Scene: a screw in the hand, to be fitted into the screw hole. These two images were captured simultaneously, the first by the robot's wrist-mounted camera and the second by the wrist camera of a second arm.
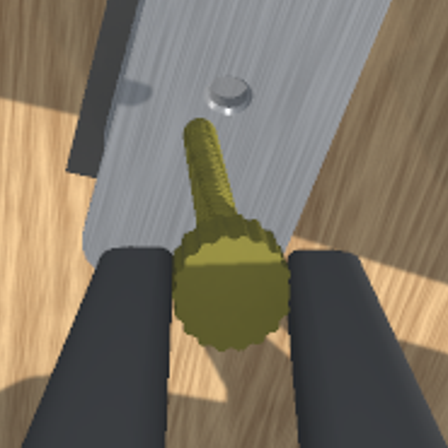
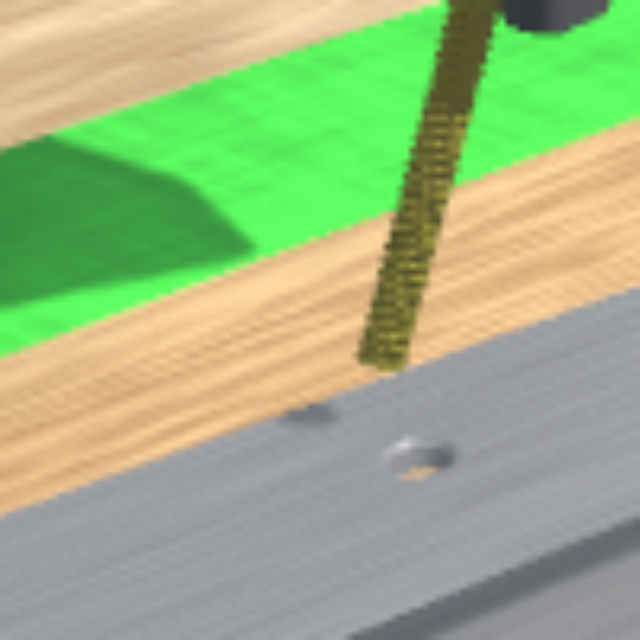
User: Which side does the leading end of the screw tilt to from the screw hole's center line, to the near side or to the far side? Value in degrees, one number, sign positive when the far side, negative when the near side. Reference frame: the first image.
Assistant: 20.5

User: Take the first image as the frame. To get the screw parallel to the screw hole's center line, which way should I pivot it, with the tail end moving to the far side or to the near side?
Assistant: far side

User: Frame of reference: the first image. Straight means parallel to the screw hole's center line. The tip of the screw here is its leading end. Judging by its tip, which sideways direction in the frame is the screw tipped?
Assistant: Left

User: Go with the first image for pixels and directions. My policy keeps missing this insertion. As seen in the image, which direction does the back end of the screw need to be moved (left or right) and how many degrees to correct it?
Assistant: Left, 6.7 degrees
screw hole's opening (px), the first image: (228, 95)
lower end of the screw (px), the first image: (199, 133)
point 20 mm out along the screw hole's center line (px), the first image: (225, 224)
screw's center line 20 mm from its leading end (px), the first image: (217, 218)
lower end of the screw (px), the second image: (380, 363)
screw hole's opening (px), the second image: (418, 456)
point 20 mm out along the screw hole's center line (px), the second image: (394, 215)
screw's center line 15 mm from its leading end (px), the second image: (430, 175)
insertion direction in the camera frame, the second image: [0.06, 0.88, 0.47]
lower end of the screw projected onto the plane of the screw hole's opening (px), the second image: (389, 443)
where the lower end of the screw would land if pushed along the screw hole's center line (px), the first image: (202, 93)
